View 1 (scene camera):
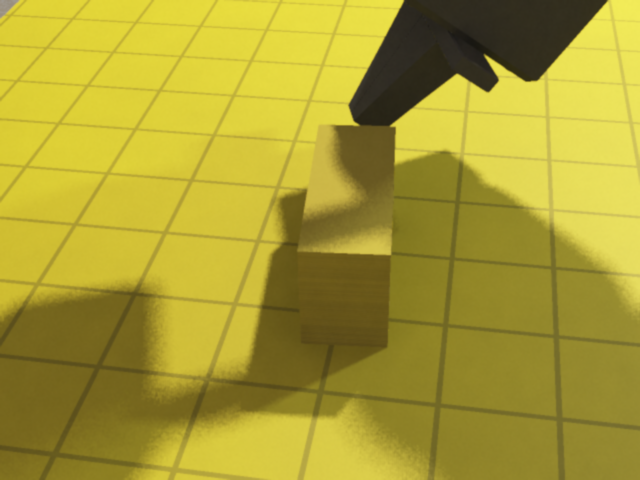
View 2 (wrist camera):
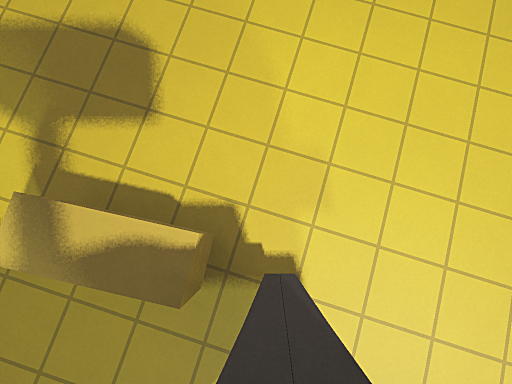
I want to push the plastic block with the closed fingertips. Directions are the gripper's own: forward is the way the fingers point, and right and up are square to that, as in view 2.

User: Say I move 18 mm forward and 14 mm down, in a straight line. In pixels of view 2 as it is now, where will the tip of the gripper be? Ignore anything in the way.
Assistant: (274, 275)

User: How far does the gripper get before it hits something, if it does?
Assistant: About 16 mm

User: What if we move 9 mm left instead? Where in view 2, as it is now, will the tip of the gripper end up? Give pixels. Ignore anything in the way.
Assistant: (256, 283)

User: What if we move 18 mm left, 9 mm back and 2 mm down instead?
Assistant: (234, 305)

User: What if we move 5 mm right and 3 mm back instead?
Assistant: (292, 288)
